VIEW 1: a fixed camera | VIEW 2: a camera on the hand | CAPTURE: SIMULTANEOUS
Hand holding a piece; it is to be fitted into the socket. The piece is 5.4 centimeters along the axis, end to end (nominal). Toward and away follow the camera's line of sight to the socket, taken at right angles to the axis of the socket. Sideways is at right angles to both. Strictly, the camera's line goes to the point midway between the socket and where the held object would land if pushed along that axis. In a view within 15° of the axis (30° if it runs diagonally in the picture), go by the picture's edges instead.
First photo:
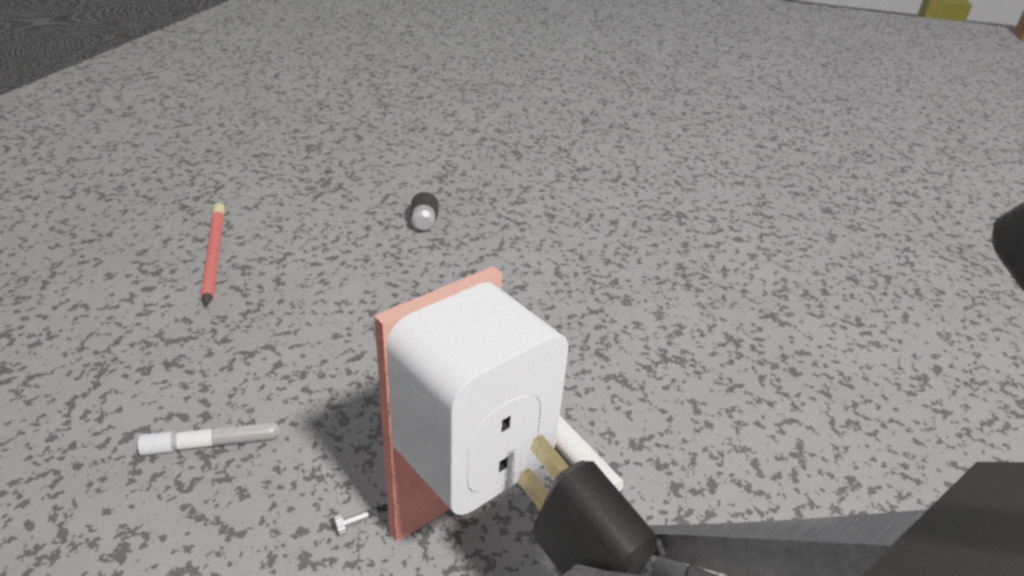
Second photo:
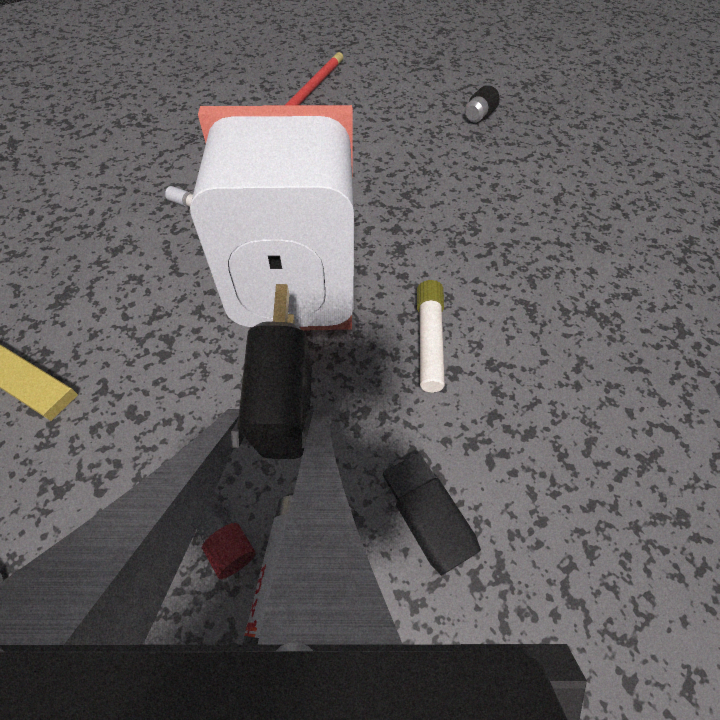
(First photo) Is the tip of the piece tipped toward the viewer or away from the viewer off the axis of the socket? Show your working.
If it were straight, the piece would be seen about 62° from end-on
It's seen about 71° from end-on
Its back end leans 71 - 62 = 9° away from the viewer, so its tip points toward the viewer
Answer: Toward
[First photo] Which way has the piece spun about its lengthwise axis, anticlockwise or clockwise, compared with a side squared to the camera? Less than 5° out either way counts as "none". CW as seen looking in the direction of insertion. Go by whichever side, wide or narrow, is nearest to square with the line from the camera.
Clockwise
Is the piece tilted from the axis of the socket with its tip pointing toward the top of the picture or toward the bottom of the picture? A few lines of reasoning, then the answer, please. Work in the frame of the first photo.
Tip at (528, 457)
30 mm back along its center line: (580, 522)
If it were straight, that would be at (586, 511)
The difference has a component of 12.6 px toward the bottom of the picture
At about 2.95 px/mm, that's 12.6 / 2.95 = 4.3 mm
Its back end leans asin(4.3 / 30) = 8° that way, so its tip points toward the top of the picture
Answer: Up
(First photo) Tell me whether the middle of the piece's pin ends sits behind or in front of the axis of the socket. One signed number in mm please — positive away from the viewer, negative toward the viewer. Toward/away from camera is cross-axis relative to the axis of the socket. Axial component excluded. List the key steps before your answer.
The first photo: tip at (528, 457), socket at (504, 444)
The second photo: tip at (286, 303), socket at (279, 283)
Let g be the gap along the axis, d the offset away from the first photo's camera, and s the offset downward in the first photo
s ≈ -2.6 mm
In the first photo it looks 9.6 mm out along the axis: 0.87 g + 0.5 d = 9.6
In the second photo it looks 3.2 mm across the axis (right is positive): 0.67 d - 0.74 s = 3.2
Solving: g = 9.9 mm, d = 1.9 mm
Answer: 1.9
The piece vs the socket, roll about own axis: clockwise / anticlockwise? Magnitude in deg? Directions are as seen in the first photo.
Clockwise, 1°
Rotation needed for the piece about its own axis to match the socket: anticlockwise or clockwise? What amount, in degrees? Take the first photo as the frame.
Anticlockwise, 1°
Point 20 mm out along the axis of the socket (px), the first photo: (540, 478)
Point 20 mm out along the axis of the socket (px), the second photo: (275, 324)
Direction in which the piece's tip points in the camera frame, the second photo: [0.01, -0.93, 0.38]
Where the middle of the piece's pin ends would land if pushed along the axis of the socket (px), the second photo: (287, 283)
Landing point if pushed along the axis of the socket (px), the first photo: (511, 441)
